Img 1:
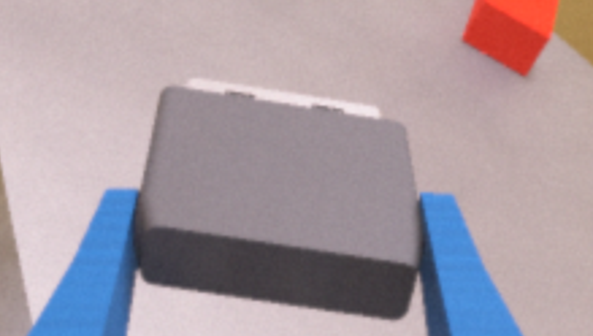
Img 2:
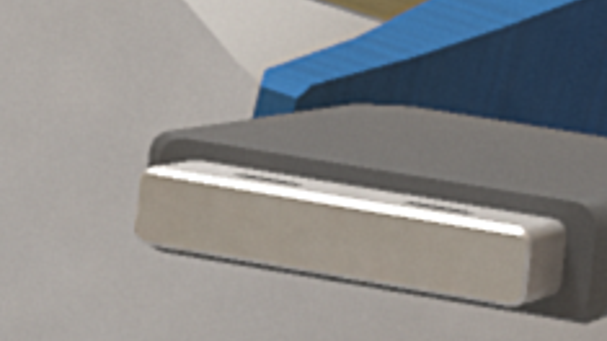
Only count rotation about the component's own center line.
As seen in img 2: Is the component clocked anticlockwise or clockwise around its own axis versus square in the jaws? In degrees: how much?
Anticlockwise, 9 degrees

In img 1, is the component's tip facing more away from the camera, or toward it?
Away
